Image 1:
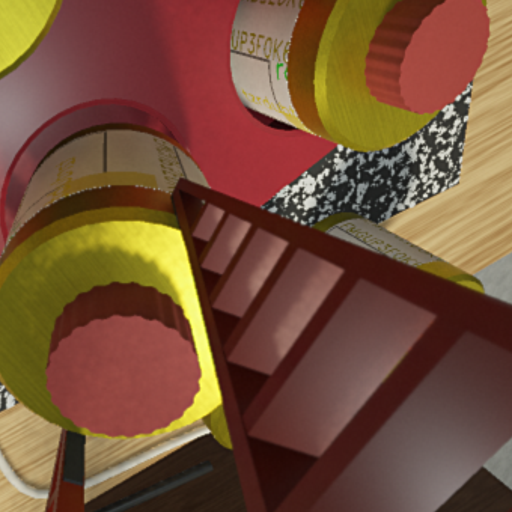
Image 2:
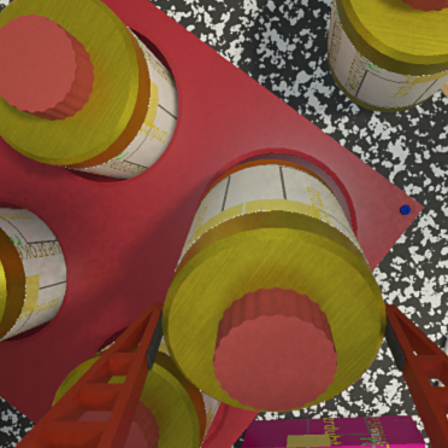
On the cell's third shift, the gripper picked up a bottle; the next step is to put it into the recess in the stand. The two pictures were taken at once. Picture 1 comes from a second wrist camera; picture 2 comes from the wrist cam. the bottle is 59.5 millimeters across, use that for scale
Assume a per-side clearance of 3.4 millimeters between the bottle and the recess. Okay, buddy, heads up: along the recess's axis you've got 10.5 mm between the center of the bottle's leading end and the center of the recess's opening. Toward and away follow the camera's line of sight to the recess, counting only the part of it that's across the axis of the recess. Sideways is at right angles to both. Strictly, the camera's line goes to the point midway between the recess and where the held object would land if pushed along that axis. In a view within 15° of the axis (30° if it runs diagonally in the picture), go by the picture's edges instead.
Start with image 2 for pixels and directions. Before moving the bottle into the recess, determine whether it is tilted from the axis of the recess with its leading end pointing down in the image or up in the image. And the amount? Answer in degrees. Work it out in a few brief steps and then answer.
Leading end at (268, 231)
50 mm back along its center line: (271, 297)
If it were straight, that would be at (255, 237)
The difference has a component of 60.8 px down in the image
At about 3.37 px/mm, that's 60.8 / 3.37 = 18.0 mm
Its back end leans asin(18.0 / 50) = 21° that way, so its leading end points up in the image
Answer: 21° up

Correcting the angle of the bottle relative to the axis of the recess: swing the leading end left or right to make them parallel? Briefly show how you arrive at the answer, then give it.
Leading end at (268, 231)
50 mm back along its center line: (271, 297)
If it were straight, that would be at (255, 237)
The difference has a component of 15.8 px right
At about 3.37 px/mm, that's 15.8 / 3.37 = 4.7 mm
Its back end leans asin(4.7 / 50) = 5° that way, so its leading end points left
Answer: right

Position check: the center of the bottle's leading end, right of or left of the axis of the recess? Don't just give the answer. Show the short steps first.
Leading end at (268, 231), recess at (273, 232)
Gap along the axis ≈ 10.5 mm
Pushed straight in, it lands at (270, 231)
Its miss has a component of 2.8 px left
Scale that way ≈ 2.34 px/mm
Offset = 2.8 / 2.34 = 1.2 mm
Answer: left
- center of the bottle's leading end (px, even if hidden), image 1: (117, 214)
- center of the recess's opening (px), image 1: (102, 204)
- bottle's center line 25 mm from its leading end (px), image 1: (118, 248)
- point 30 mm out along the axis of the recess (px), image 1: (139, 243)
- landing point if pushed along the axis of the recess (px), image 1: (105, 201)
